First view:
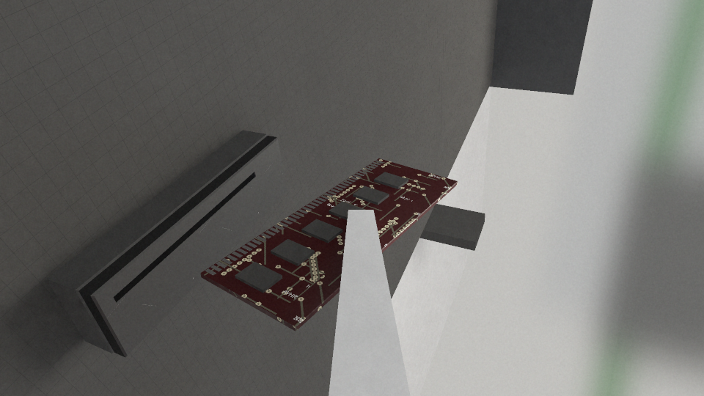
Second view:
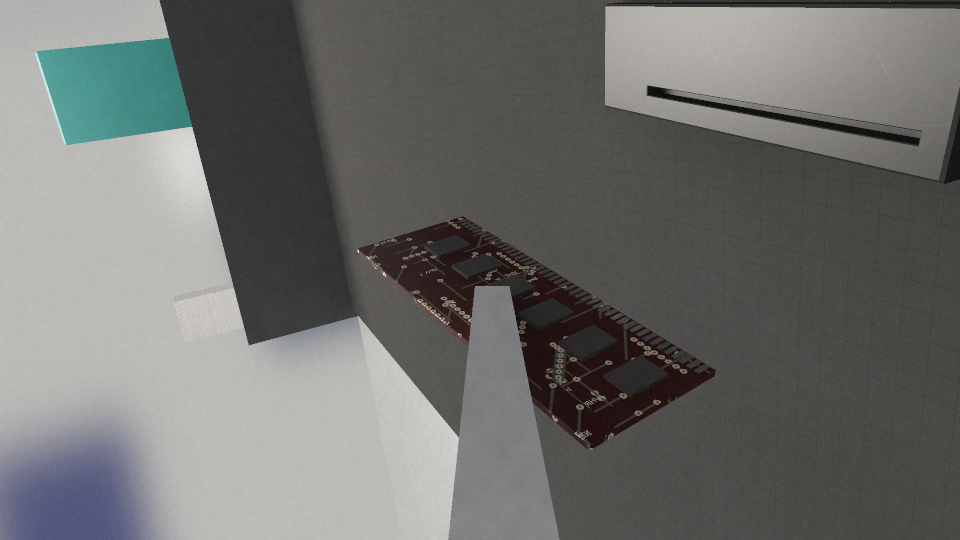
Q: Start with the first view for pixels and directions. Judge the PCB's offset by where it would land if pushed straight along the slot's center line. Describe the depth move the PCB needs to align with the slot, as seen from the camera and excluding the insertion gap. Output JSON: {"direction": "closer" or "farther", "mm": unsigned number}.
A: {"direction": "farther", "mm": 27.8}
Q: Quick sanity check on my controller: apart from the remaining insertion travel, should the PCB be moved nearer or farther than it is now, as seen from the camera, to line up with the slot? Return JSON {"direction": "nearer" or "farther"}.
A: {"direction": "farther"}
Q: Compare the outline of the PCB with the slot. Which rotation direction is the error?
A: Clockwise
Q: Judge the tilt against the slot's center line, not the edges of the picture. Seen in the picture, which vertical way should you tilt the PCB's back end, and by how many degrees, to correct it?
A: Up, 7°
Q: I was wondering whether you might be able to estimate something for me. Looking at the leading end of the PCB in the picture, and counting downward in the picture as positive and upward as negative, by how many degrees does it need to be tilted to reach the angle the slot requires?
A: +7°
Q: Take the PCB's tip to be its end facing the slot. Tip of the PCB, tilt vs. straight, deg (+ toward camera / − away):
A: -7°
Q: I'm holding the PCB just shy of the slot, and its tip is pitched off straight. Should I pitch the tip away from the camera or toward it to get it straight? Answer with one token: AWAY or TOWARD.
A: TOWARD
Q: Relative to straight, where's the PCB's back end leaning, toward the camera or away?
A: It's leaning toward the camera.
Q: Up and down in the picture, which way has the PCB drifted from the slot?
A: Up
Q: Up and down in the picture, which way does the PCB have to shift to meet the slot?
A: Down
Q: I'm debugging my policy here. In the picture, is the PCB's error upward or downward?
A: Upward
